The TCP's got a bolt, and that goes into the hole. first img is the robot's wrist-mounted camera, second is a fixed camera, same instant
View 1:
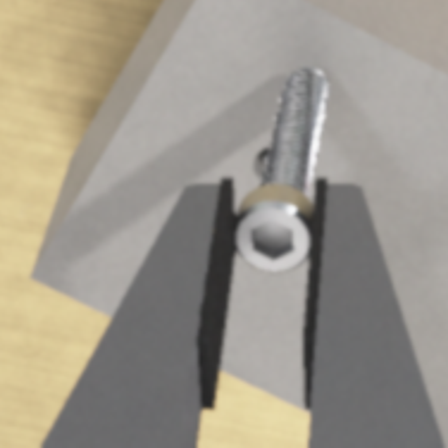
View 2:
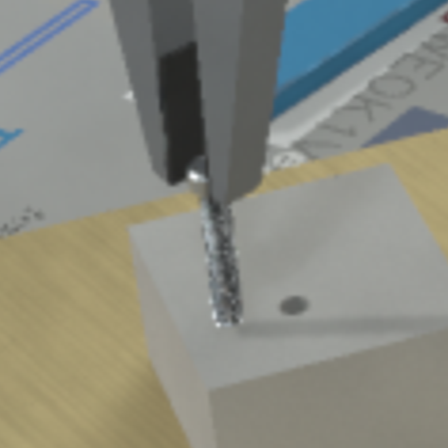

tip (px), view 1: (307, 86)
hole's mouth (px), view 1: (277, 166)
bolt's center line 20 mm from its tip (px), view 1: (279, 211)
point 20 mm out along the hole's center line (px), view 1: (257, 297)
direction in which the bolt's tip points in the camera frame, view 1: [0.05, -0.35, 0.94]
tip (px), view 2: (228, 319)
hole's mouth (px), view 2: (294, 305)
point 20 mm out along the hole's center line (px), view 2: (276, 176)
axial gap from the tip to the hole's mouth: 1.8 mm
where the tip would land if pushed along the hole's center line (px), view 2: (230, 330)
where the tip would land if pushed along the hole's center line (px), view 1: (308, 76)
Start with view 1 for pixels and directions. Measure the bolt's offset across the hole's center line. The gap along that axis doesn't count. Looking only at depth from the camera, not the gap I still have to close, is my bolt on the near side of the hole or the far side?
It's on the near side.
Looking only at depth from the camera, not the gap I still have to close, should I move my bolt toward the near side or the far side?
Toward the far side.
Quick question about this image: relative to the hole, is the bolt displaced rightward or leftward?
It's displaced rightward.
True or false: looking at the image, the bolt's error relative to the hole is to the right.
True
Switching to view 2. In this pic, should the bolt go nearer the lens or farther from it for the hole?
Farther
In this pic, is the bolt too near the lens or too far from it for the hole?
Too near
